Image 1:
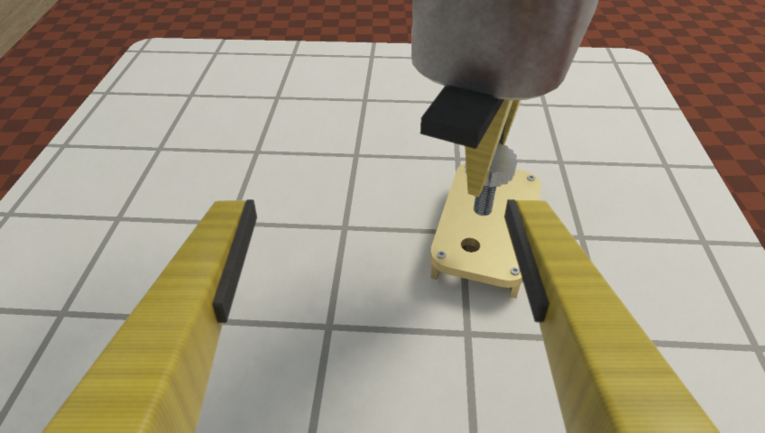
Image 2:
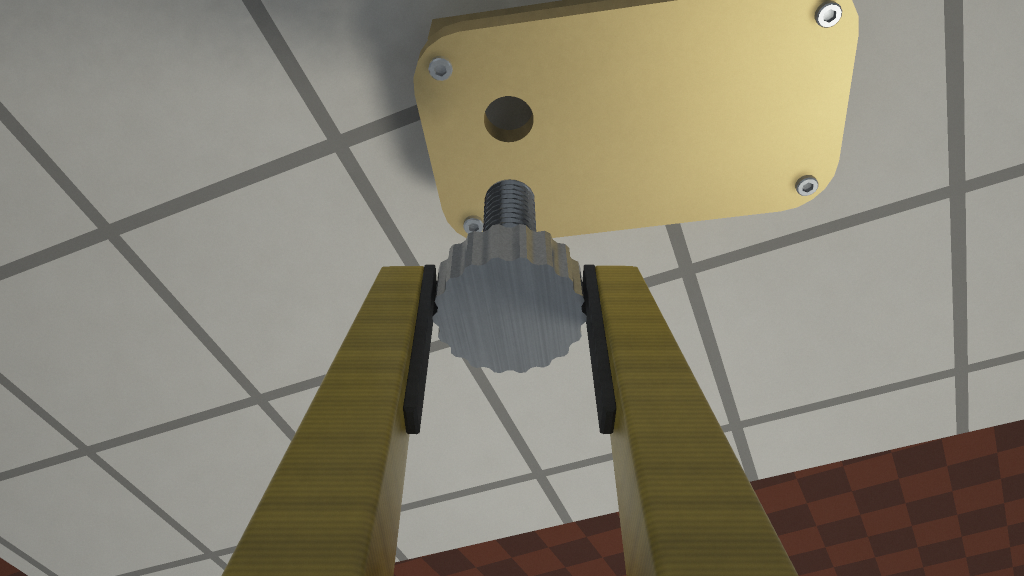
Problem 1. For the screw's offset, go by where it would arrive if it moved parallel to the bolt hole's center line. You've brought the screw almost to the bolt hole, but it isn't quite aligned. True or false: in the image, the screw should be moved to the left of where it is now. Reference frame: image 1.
True
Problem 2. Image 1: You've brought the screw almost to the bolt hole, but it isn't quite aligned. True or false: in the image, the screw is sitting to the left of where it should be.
False
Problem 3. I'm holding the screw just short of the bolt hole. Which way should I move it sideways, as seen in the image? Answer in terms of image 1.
Left.
